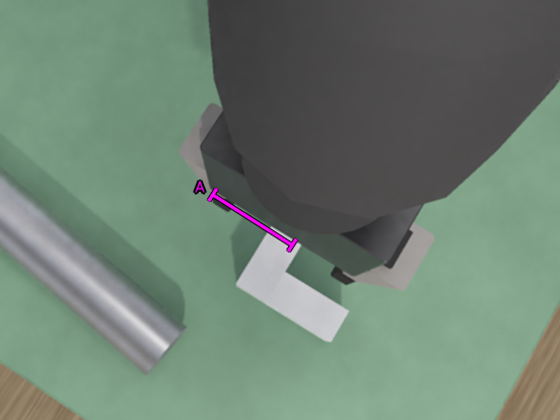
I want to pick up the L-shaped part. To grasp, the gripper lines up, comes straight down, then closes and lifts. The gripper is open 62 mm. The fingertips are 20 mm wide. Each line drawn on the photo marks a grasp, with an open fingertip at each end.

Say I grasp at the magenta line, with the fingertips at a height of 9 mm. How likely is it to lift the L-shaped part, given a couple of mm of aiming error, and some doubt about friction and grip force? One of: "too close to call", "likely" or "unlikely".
unlikely
